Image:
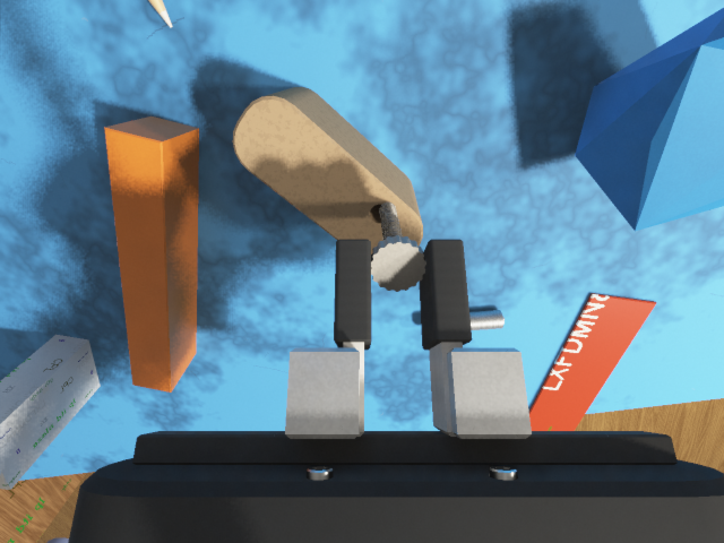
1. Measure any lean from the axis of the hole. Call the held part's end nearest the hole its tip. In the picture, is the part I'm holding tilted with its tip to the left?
Yes

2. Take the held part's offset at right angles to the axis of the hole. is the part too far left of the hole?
no

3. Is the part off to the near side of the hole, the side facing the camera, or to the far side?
near

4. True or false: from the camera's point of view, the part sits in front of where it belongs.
True
